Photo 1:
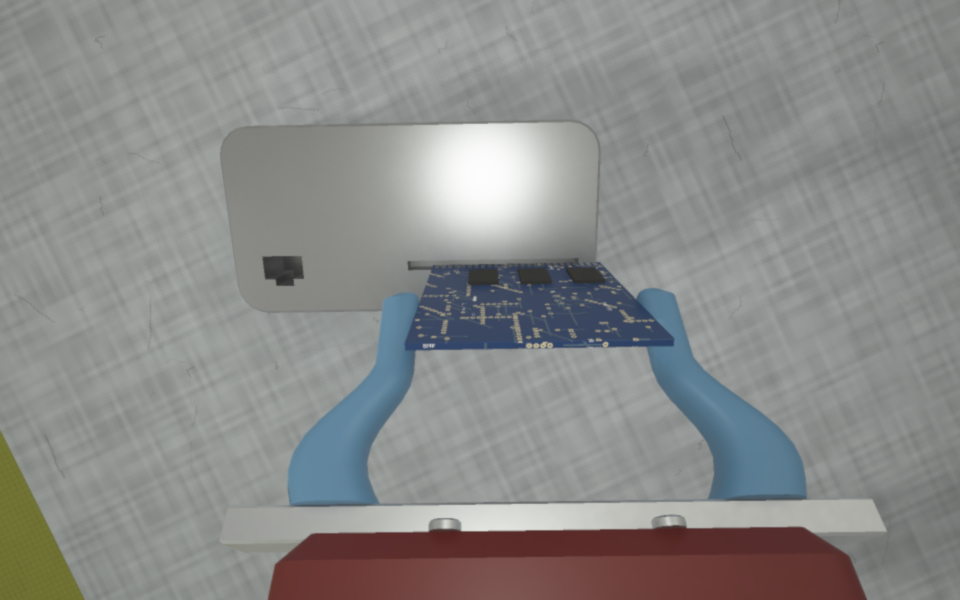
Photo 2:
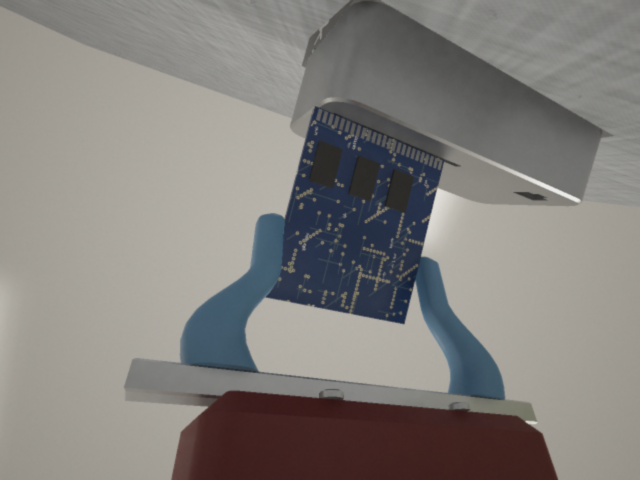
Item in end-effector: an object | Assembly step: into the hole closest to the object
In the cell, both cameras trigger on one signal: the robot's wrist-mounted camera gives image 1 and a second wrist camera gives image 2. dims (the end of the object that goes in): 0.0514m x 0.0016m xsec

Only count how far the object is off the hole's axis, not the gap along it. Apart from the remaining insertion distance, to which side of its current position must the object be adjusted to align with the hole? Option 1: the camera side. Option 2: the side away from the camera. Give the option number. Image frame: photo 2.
2
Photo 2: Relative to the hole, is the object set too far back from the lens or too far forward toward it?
Too far forward toward the lens, 3.9 mm.
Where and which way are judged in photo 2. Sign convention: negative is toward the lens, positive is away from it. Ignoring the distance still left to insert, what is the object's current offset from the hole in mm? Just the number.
-3.9
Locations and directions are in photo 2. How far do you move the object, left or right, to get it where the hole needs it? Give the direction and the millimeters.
6.1 mm right
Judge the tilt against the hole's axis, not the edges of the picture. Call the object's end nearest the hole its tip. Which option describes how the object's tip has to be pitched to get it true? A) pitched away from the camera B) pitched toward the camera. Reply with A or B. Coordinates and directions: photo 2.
B
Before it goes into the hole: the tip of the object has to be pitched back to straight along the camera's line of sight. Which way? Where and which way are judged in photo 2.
Toward the lens
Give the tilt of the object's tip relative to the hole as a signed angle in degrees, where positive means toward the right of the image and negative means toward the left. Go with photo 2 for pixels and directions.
-1.6°
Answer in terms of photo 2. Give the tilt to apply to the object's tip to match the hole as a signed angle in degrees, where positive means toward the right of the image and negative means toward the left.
+1.6°
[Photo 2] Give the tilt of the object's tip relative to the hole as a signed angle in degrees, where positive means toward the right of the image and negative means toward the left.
-1.6°
